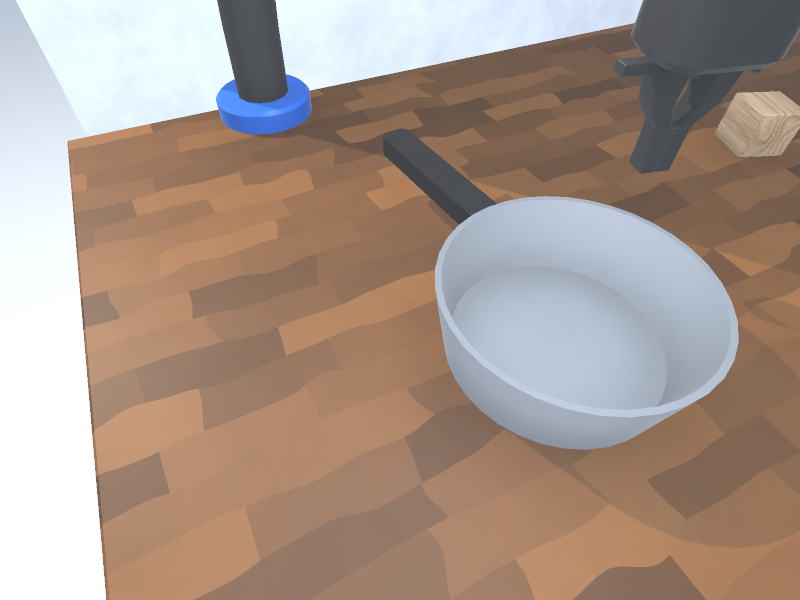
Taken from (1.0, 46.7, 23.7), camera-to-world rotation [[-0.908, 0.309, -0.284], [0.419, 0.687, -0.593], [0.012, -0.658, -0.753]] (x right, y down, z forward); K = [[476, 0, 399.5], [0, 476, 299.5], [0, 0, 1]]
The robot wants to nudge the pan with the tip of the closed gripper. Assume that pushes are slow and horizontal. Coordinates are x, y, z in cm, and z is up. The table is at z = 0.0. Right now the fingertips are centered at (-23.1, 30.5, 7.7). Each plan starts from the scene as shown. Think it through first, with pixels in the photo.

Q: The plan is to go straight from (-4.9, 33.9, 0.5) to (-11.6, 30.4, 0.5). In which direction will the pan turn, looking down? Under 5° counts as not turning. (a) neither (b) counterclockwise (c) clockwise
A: Center of mass: (553, 316)
Path: (393, 383) to (466, 303)
Looking along the push, its line passes 5.1 cm left of the center of mass.
Pushing on the left turns it clockwise.
Answer: c

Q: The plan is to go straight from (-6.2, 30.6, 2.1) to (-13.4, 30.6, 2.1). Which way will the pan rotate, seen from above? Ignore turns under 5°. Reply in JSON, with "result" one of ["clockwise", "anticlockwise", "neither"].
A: Center of mass: (553, 316)
Path: (391, 316) to (495, 280)
Looking along the push, its line passes 3.8 cm left of the center of mass.
Pushing on the left turns it clockwise.
Answer: {"result": "clockwise"}

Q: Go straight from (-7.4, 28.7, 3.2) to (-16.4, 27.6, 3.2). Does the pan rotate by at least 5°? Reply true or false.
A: Center of mass: (553, 316)
Path: (397, 276) to (512, 225)
Looking along the push, its line passes 6.6 cm left of the center of mass.
Pushing on the left turns it clockwise.
Answer: true
